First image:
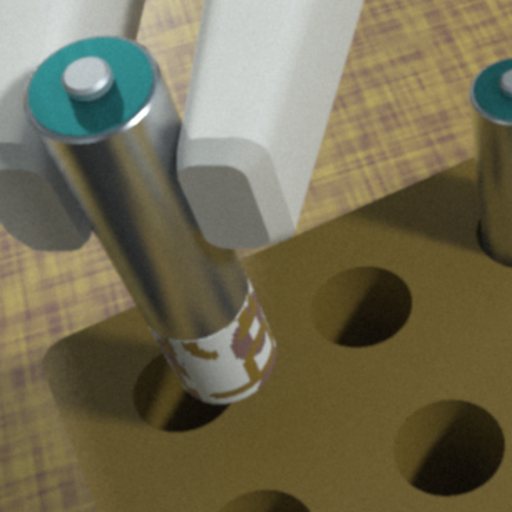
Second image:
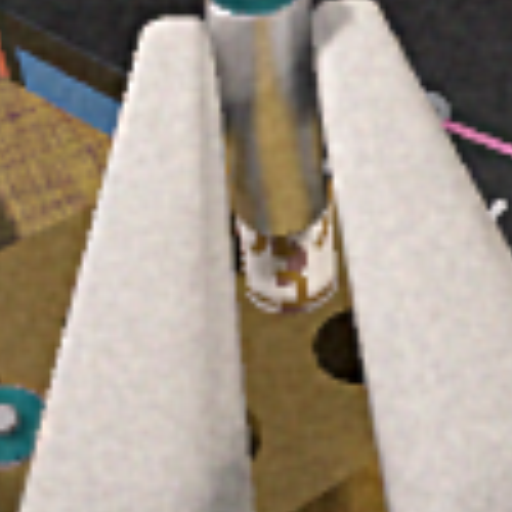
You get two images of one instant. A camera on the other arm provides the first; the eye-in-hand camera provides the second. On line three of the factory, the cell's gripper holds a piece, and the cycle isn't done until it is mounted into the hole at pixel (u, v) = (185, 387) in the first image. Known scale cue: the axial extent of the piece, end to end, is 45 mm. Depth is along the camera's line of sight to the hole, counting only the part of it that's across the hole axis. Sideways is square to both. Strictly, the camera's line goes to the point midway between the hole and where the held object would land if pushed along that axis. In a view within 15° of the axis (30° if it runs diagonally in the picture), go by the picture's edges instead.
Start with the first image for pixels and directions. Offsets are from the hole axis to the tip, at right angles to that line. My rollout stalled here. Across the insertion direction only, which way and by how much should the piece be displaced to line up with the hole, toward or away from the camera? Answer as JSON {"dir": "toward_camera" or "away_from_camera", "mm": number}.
{"dir": "away_from_camera", "mm": 6}
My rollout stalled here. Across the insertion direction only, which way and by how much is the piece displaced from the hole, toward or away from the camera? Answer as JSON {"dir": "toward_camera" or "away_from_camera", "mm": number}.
{"dir": "toward_camera", "mm": 6}
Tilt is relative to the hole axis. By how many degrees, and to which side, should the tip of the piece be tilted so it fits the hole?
3° to the left
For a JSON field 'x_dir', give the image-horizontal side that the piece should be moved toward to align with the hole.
left
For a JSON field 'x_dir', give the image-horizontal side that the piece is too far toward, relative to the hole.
right
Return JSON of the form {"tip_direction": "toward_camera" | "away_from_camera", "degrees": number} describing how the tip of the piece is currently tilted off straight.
{"tip_direction": "away_from_camera", "degrees": 6}
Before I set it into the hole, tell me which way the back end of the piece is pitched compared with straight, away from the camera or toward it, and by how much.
Toward the camera by 6°
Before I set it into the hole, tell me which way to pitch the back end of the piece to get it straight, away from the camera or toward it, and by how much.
Away from the camera by 6°
